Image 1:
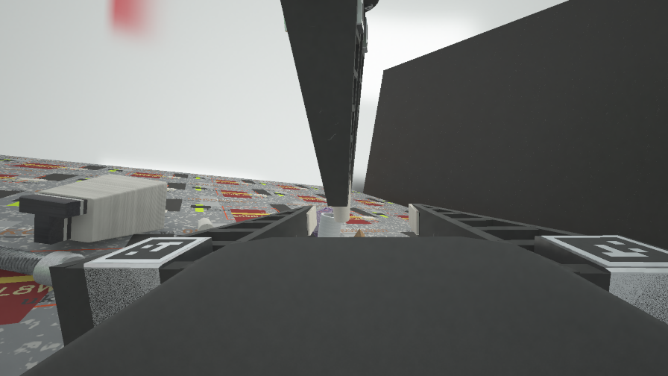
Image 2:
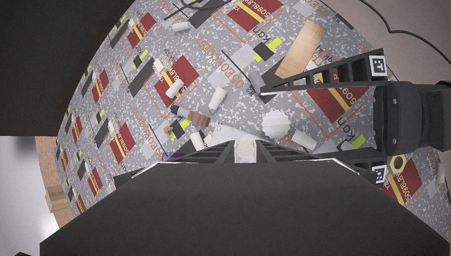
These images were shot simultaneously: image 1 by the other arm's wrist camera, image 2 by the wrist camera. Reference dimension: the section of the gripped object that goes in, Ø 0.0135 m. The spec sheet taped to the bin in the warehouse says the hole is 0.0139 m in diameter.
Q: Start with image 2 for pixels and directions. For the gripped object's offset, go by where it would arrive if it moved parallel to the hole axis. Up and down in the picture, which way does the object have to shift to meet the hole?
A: Down
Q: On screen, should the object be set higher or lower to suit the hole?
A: lower
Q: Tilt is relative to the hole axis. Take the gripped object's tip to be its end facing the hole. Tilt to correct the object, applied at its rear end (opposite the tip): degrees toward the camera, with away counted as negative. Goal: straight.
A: -11°
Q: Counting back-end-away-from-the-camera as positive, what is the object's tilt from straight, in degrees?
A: -11 degrees
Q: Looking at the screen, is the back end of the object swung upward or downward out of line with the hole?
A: downward
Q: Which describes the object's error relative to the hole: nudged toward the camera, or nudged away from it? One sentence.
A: It's nudged toward the camera.
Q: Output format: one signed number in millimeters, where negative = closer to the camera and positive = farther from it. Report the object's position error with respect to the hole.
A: -22
